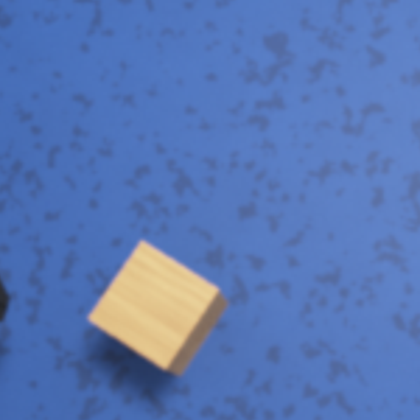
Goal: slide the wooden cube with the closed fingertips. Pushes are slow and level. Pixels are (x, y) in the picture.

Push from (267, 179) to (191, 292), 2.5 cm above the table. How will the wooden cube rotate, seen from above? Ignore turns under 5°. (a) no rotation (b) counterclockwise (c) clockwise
c
